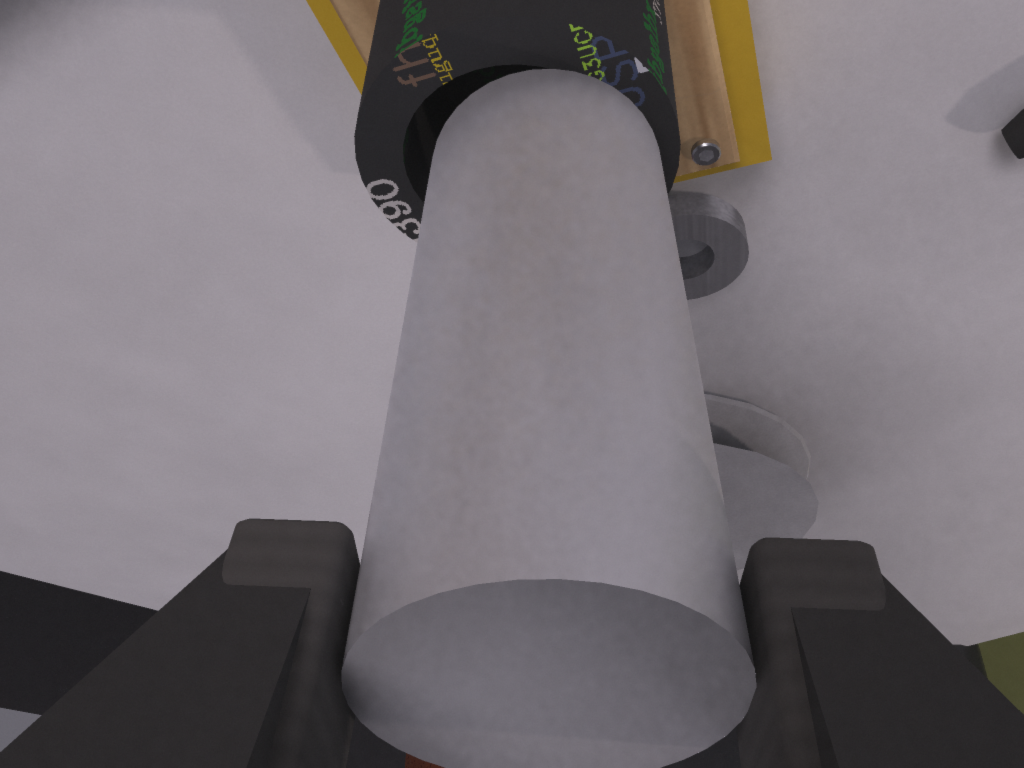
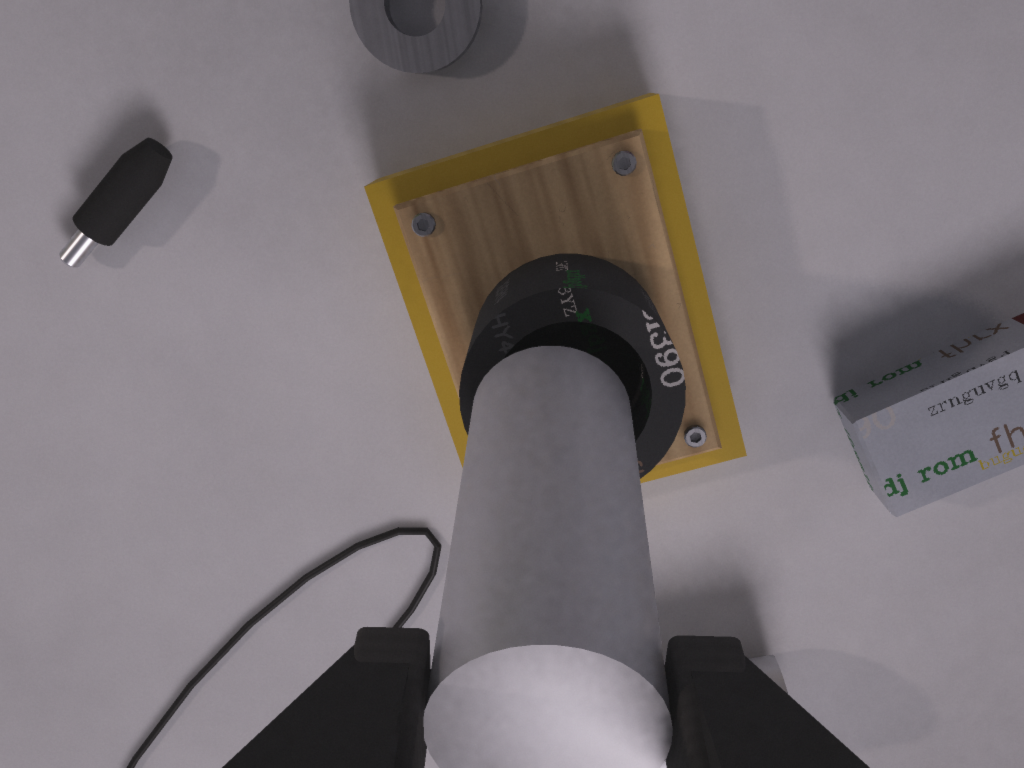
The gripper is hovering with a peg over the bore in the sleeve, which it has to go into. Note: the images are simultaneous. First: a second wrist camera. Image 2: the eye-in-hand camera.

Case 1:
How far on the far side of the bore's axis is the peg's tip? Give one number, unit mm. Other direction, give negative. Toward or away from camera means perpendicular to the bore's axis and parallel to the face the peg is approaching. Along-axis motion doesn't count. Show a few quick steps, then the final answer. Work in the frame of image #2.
Image #2: tip at (551, 415), bore at (571, 398)
Image #1: tip at (545, 179), bore at (516, 162)
Let g be the gap along the axis, d the offset away from image #2's camera, and s the offset to the right in image #2
s ≈ -4.1 mm
In image #2 it looks 2.9 mm out along the axis: 0.34 g + 0.94 d + 0.03 s = 2.9
In image #1 it looks 2.0 mm out along the axis: 0.66 g - 0.74 d + 0.1 s = 2.0
Solving: g = 5.2 mm, d = 1.3 mm
So: 1.3

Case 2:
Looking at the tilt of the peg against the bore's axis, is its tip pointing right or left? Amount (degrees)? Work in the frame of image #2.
Right, 1°

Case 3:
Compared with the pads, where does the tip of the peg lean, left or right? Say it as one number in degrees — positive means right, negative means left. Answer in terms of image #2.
2

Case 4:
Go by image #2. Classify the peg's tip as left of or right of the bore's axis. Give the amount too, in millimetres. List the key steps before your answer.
Tip at (551, 415), bore at (571, 398)
Gap along the axis ≈ 5.2 mm
Pushed straight in, it lands at (551, 406)
Its miss has a component of 21.2 px left
Scale that way ≈ 5.17 px/mm
Offset = 21.2 / 5.17 = 4.1 mm
So: Left, 4.1 mm

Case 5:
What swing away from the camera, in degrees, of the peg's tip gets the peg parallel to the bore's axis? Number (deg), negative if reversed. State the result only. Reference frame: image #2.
11

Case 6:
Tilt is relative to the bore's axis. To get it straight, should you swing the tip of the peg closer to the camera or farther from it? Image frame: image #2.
farther

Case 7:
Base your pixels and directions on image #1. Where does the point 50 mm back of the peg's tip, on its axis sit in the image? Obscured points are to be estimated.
(546, 470)

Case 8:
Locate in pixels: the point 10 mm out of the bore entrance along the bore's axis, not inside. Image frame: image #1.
(514, 215)

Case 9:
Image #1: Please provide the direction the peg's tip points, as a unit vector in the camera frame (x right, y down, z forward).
[0.03, -0.69, 0.72]

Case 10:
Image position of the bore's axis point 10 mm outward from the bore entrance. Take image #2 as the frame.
(573, 416)

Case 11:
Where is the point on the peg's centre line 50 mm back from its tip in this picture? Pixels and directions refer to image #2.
(548, 605)

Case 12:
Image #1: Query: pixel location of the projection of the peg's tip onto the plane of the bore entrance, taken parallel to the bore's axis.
(546, 152)
